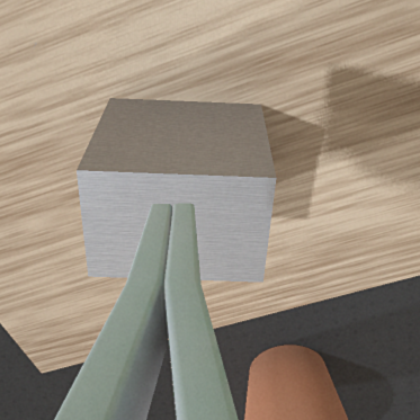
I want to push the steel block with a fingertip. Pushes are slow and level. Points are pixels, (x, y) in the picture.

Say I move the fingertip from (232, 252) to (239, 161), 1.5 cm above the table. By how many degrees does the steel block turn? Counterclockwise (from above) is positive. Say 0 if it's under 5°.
35
